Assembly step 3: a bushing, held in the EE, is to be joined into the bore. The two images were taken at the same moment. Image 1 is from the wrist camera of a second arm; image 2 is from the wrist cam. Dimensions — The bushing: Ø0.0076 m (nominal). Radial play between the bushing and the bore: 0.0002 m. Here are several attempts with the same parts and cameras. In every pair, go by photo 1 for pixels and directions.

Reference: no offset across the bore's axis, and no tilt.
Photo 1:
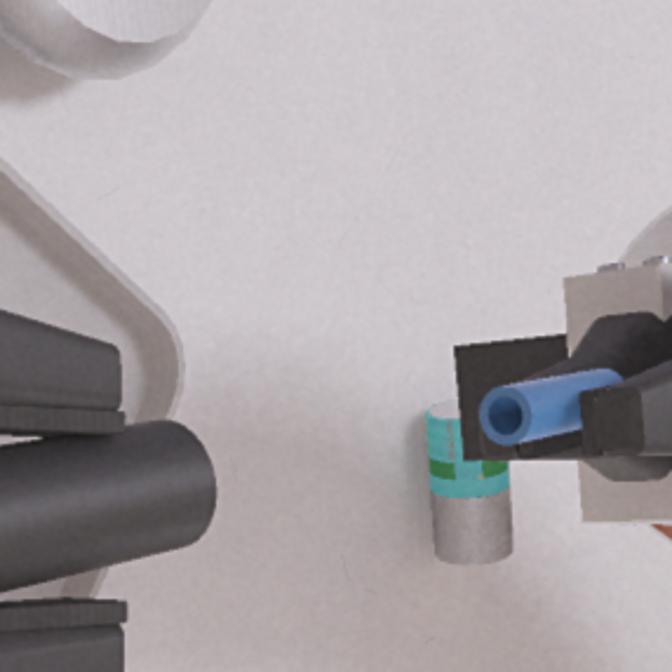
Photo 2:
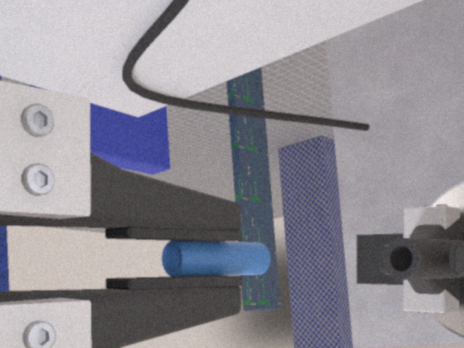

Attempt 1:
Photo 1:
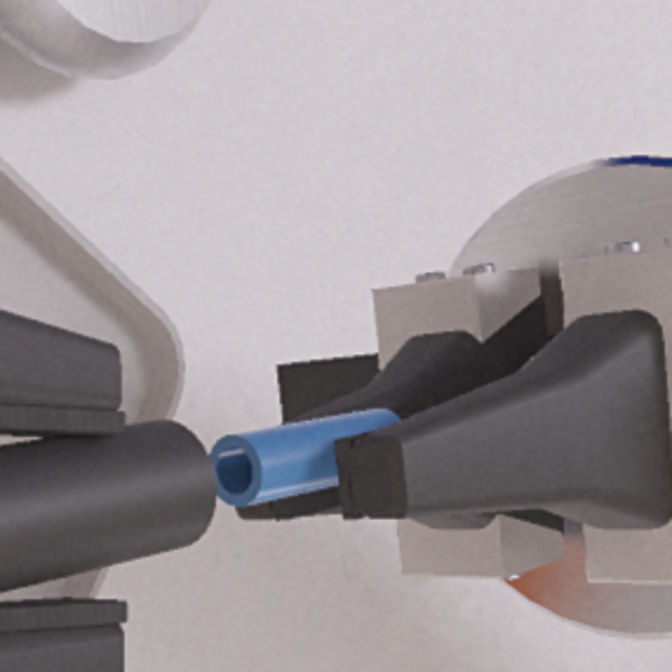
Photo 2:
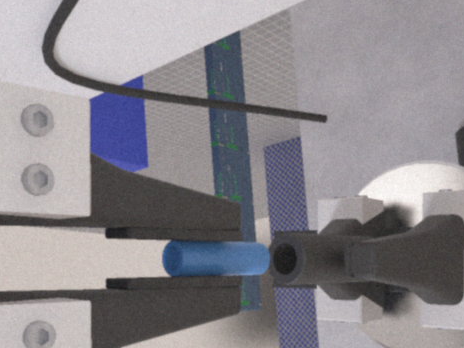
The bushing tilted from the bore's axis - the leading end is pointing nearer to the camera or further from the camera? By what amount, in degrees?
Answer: 0.0 degrees

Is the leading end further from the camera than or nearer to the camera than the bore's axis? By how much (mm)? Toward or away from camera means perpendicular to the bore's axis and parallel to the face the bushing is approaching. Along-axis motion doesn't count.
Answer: 0 mm
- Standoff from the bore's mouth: 9 mm

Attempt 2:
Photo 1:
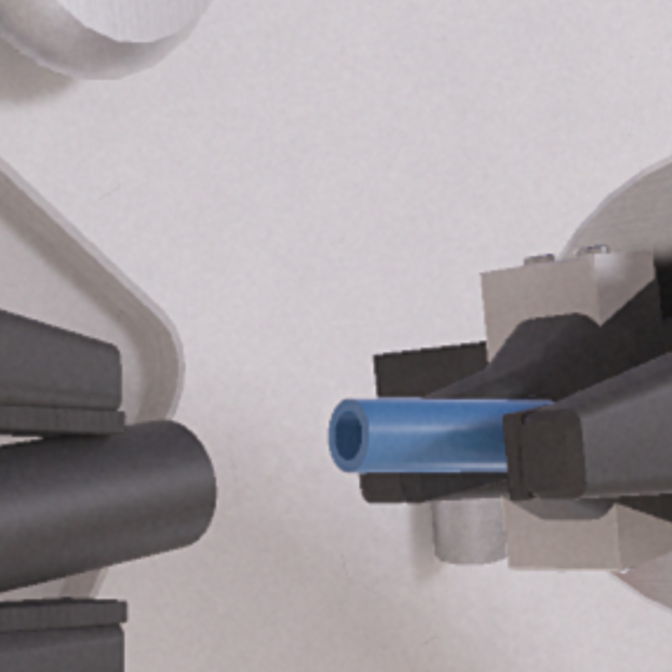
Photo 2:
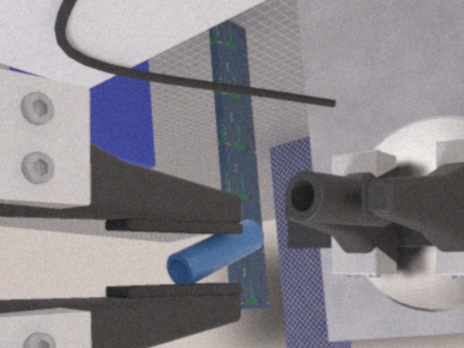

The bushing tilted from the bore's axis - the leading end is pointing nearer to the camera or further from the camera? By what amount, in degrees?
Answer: 17.9 degrees further

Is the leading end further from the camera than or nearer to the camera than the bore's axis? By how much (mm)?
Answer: 10 mm nearer
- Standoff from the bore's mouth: 16 mm
